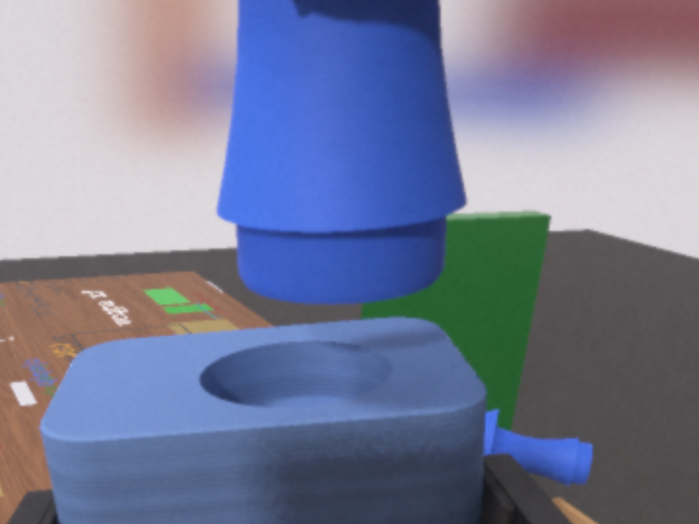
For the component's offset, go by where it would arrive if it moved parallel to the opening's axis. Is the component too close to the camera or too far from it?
Too close
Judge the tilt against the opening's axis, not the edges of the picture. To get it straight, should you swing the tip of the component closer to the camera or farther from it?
closer
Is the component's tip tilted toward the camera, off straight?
No.
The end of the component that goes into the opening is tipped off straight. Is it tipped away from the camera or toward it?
away
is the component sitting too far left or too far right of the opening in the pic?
too far right
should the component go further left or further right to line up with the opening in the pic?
further left
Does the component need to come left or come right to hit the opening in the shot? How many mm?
Left, 6 mm
